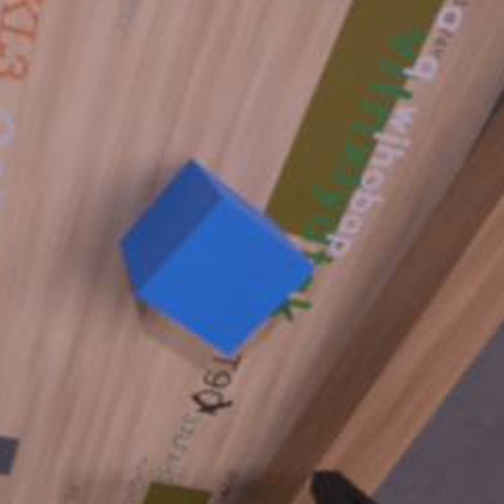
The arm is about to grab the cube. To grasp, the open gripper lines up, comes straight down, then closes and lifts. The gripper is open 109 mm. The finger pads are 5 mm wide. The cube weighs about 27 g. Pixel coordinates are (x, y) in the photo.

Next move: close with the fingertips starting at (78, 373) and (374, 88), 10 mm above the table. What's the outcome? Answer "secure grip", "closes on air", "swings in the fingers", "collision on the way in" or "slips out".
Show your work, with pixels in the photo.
Way in: clear.
The fingers overlap it by 21 mm from their tips.
Width at the pads: 31 mm
Once gripped, the pads press on it head-on.
Weight: about 27 g
Center of mass: (209, 254), 2 mm horizontally from the middle of where it's gripped
The pads can hold that.
Answer: secure grip
